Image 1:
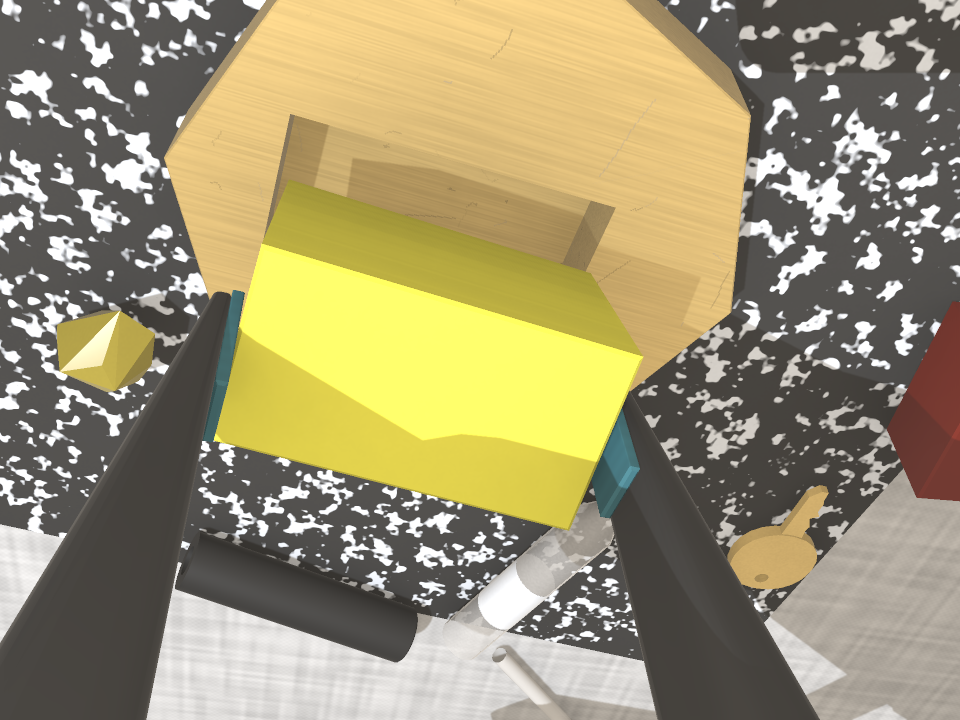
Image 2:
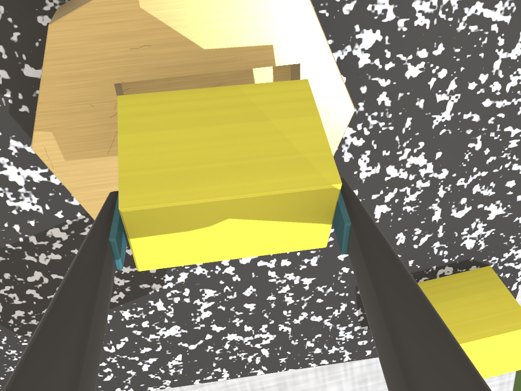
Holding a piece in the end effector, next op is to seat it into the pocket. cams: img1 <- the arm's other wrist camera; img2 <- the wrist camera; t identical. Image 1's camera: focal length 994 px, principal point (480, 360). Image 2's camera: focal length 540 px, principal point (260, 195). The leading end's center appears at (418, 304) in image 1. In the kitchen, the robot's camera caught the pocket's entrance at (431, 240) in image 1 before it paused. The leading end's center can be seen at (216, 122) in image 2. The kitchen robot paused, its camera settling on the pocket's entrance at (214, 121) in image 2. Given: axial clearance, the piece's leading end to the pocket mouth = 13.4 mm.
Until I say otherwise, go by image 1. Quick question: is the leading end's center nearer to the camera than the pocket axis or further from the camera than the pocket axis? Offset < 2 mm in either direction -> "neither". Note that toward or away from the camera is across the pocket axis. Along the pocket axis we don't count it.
further

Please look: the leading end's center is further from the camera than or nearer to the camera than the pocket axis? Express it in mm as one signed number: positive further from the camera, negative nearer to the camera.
6.1

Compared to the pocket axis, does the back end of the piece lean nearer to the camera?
yes

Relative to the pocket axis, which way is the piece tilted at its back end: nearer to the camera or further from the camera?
nearer

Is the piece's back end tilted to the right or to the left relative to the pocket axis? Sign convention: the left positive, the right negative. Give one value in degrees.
-3

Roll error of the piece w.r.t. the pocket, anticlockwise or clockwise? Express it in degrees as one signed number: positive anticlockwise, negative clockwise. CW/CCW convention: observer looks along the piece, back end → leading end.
-2
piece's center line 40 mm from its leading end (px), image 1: (426, 388)
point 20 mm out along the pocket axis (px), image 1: (426, 300)
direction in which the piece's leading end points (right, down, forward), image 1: [-0.09, -0.38, 0.92]
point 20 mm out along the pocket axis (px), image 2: (219, 148)
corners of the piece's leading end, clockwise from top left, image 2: (119, 95), (305, 79), (296, 145), (135, 162)
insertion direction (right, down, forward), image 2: [-0.15, -0.56, 0.82]
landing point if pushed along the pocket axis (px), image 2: (212, 105)
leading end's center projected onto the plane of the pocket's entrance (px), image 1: (422, 265)

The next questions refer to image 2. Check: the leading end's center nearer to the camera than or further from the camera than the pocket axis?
nearer
